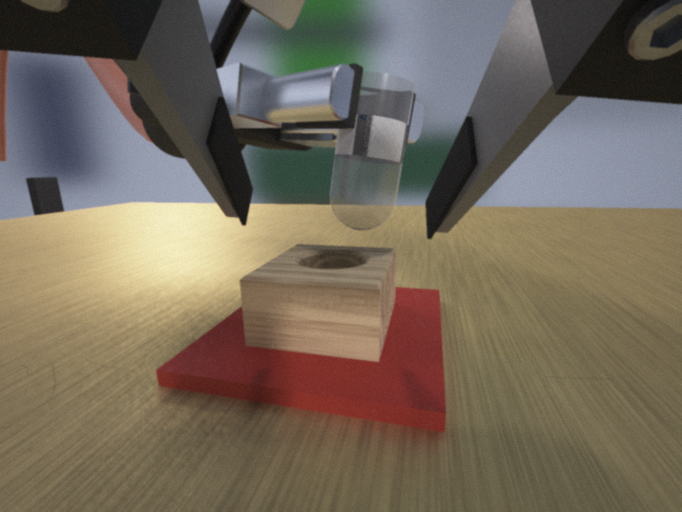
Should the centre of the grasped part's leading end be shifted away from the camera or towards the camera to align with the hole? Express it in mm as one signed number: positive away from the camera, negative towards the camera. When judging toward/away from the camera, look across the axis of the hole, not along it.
-5.2
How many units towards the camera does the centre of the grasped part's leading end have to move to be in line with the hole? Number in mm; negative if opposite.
5.2
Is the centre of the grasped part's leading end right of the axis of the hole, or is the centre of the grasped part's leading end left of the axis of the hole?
Right
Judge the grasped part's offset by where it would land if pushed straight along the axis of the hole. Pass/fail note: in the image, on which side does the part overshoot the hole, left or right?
Right
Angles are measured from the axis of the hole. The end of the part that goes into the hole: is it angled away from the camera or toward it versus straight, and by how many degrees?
Toward the camera, 3°
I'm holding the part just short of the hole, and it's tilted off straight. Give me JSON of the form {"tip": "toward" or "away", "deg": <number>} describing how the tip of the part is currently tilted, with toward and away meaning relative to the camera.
{"tip": "toward", "deg": 3}
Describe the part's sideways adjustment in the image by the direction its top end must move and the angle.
Left, 9°
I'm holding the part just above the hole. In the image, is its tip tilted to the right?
No
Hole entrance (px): (332, 258)
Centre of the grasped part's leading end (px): (358, 229)
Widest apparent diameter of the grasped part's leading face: 13 px
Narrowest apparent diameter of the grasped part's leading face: 2 px
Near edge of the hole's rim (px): (331, 268)
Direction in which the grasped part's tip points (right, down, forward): [-0.13, 0.97, 0.20]
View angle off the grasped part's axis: 83°
